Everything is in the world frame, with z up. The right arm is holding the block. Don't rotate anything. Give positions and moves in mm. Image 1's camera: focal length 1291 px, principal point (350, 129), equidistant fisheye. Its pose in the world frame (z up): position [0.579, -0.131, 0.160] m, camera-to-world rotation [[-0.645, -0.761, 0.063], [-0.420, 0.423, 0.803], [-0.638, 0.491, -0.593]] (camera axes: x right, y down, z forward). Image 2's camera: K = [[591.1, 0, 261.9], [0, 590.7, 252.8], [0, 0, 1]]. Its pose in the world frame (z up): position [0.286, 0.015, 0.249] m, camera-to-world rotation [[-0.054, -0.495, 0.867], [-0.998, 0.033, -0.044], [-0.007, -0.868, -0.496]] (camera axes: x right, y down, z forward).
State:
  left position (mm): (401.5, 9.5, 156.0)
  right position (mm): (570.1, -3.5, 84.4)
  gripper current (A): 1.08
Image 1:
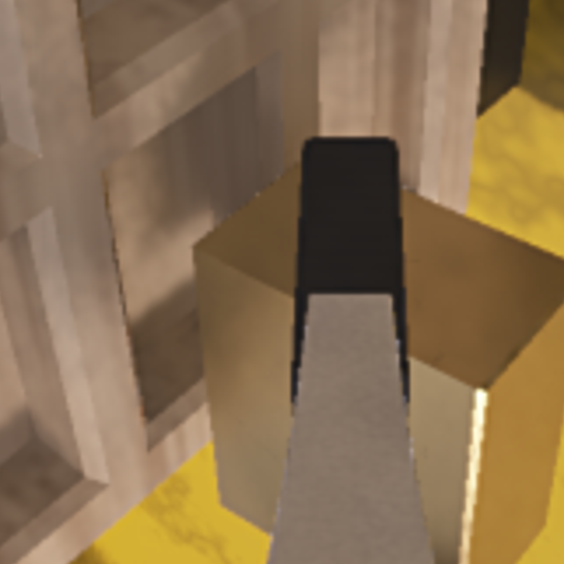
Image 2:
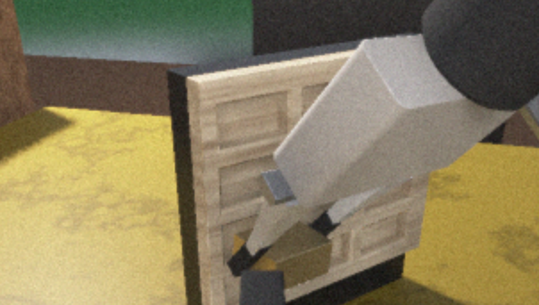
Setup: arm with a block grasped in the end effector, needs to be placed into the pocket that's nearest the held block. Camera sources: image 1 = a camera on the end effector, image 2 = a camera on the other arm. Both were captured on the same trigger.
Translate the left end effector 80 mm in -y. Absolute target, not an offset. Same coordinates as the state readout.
(401.5, -70.5, 156.0)

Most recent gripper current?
1.08 A
